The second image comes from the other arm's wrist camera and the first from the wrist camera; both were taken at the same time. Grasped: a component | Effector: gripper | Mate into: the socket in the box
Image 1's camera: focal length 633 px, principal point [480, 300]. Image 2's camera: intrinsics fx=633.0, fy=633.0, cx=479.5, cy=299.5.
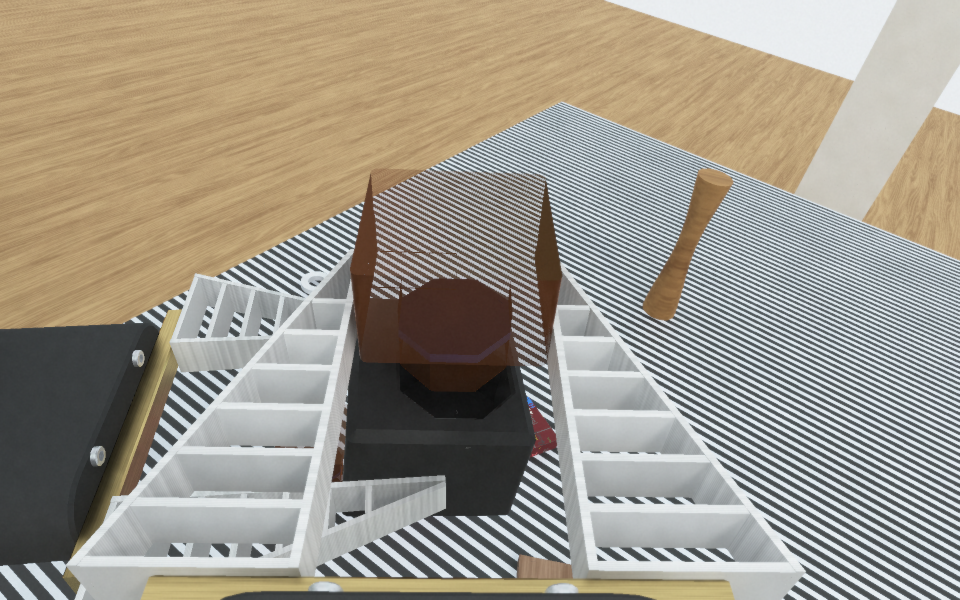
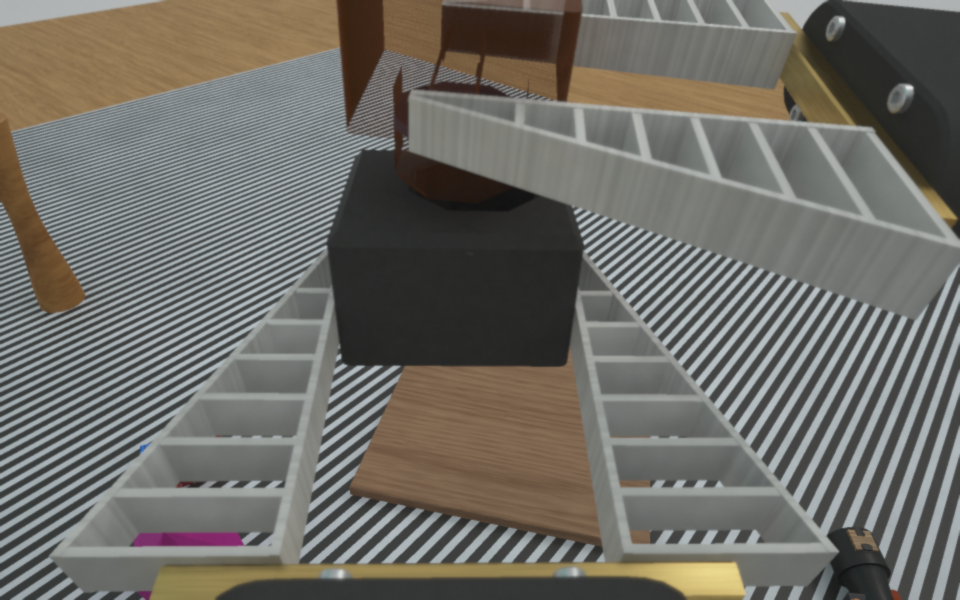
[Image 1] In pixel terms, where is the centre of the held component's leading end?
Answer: [453, 353]
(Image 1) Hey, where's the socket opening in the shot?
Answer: [455, 372]
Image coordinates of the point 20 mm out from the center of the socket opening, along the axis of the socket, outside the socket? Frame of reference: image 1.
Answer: [467, 317]
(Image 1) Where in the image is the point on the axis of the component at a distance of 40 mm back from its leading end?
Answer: [457, 234]
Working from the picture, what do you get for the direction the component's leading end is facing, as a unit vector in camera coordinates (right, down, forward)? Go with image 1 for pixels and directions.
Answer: [-0.05, 0.74, 0.67]
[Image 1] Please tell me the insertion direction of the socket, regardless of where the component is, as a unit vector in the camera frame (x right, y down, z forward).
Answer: [-0.17, 0.76, 0.63]
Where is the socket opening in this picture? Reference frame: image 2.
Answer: [476, 179]
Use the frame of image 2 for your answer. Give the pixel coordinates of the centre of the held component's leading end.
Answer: [458, 169]
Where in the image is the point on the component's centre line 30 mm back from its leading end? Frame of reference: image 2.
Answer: [465, 40]
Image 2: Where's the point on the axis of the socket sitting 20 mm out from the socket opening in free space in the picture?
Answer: [479, 95]
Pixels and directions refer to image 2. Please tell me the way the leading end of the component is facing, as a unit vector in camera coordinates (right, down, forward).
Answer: [-0.07, 0.73, 0.68]
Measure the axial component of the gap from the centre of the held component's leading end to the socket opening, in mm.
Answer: 2.8 mm
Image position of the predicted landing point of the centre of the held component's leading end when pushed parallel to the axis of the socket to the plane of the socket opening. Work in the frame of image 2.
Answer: [458, 180]
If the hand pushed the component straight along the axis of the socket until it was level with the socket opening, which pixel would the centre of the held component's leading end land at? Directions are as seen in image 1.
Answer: [452, 360]
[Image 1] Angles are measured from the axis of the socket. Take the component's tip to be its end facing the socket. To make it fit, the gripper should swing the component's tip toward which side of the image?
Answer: Left
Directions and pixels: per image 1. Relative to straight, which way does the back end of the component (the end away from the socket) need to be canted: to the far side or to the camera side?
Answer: Far side
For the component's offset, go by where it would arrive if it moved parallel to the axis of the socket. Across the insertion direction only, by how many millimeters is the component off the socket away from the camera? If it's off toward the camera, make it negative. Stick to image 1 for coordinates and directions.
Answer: +4.2 mm
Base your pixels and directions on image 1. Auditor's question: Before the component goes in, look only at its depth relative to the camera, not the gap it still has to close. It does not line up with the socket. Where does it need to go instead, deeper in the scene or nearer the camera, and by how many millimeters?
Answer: Nearer the camera, 4.2 mm
